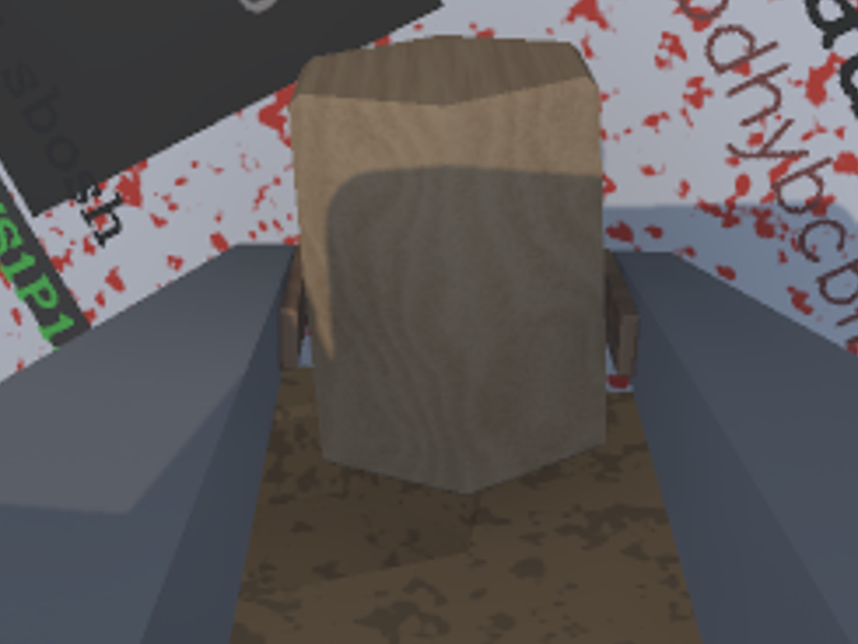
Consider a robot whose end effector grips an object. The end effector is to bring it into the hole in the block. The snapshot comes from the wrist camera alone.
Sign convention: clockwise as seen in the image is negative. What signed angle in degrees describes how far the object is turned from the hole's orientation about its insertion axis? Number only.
9

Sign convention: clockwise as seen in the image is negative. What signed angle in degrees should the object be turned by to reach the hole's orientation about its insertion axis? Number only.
-9

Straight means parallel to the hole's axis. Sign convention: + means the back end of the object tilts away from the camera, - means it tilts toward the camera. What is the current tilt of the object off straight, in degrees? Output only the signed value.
+2

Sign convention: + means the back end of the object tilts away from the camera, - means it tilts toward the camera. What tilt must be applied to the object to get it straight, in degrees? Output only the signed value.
-2

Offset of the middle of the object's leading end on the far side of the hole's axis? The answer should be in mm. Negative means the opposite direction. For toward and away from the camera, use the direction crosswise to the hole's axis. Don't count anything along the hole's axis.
9.4

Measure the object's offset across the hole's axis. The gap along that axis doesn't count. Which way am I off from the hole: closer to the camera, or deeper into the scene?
Deeper into the scene.

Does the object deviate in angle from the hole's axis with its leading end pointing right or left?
Right
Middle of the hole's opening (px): [321, 482]
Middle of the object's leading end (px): [462, 422]
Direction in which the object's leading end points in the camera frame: [0.06, 0.97, 0.23]
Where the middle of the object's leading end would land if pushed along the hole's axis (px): [462, 443]
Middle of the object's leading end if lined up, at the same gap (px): [320, 461]
